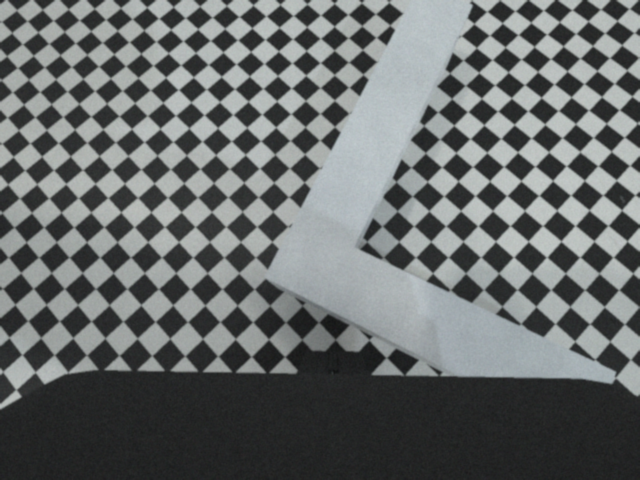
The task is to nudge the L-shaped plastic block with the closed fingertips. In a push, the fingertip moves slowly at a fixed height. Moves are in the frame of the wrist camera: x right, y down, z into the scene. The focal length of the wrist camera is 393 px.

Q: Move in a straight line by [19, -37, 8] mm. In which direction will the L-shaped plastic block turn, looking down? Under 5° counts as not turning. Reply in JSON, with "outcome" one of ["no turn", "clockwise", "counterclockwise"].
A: {"outcome": "no turn"}

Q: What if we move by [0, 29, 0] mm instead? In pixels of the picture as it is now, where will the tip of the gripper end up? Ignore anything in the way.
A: [332, 448]

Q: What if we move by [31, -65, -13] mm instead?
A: [428, 182]
